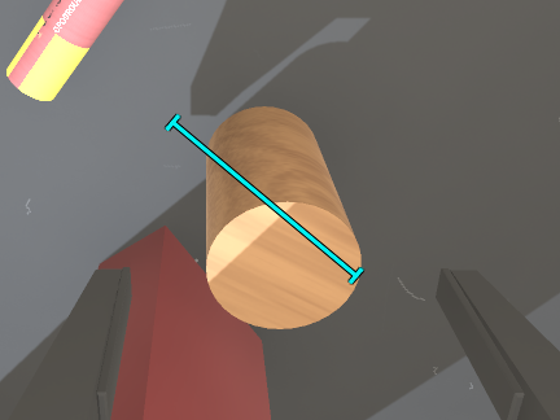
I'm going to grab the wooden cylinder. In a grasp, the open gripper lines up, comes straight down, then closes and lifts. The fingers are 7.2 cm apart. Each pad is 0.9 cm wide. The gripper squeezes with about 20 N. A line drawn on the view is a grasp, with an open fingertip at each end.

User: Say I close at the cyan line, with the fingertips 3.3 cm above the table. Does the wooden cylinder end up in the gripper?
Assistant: Yes.
